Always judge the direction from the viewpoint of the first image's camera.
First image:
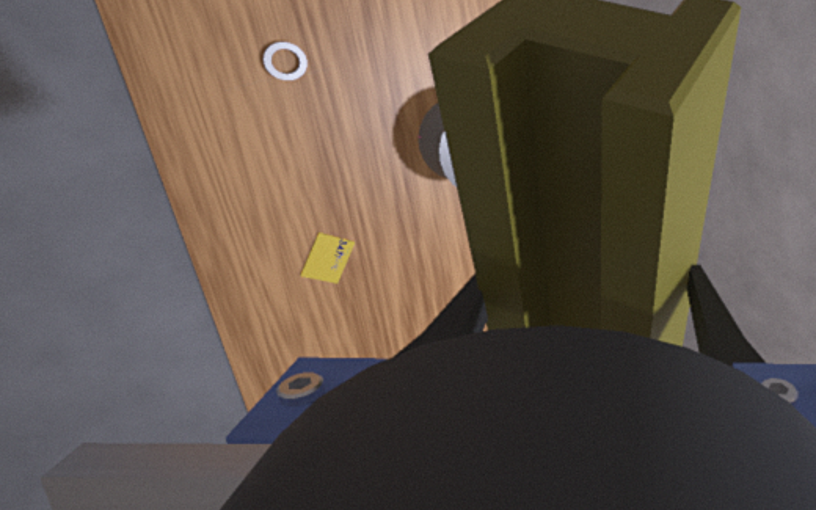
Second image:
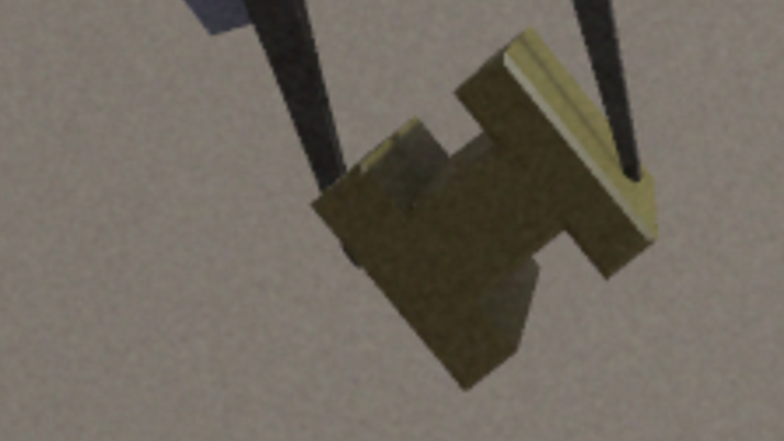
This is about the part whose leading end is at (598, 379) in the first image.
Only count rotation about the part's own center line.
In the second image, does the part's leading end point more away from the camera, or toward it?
Toward
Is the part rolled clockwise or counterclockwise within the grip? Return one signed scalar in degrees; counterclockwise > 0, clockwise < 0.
-21
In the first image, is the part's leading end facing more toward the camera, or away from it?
Away
